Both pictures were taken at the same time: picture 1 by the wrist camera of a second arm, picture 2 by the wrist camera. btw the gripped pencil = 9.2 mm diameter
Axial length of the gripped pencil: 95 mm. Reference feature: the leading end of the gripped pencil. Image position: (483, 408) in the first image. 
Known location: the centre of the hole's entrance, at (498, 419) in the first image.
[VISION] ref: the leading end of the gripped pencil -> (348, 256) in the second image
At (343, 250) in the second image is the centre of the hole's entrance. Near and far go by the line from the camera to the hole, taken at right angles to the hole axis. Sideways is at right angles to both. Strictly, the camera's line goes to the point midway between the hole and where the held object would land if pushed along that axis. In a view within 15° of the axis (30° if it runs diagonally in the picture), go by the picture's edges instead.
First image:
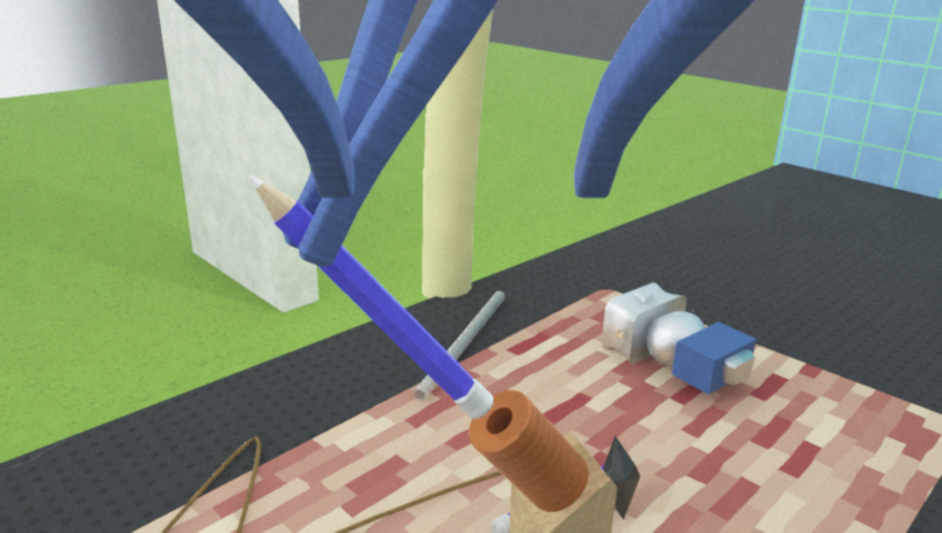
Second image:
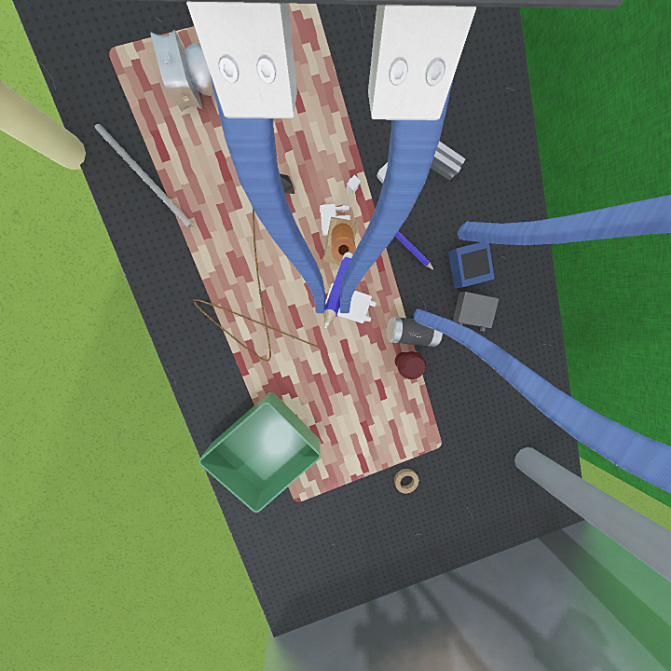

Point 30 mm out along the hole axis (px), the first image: (443, 364)
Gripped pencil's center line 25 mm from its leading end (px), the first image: (429, 354)
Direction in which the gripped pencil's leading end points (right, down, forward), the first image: [0.63, 0.69, 0.36]
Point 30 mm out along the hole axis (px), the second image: (344, 265)
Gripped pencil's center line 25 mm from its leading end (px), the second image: (344, 270)
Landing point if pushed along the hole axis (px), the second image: (348, 251)
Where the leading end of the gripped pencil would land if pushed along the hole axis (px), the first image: (502, 428)
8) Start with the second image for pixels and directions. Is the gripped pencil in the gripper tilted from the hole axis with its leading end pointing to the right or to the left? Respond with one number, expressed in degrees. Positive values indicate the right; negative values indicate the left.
+11
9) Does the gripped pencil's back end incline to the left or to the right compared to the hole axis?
Left
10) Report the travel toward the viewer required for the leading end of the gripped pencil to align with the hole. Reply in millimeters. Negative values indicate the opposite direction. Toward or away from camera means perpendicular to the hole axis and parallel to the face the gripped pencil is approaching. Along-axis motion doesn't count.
+2
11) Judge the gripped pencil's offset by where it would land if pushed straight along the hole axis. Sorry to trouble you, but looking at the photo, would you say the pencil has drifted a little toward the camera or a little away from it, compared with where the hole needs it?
away
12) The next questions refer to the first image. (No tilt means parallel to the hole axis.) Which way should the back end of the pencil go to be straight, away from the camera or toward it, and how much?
Toward the camera, 11 degrees.
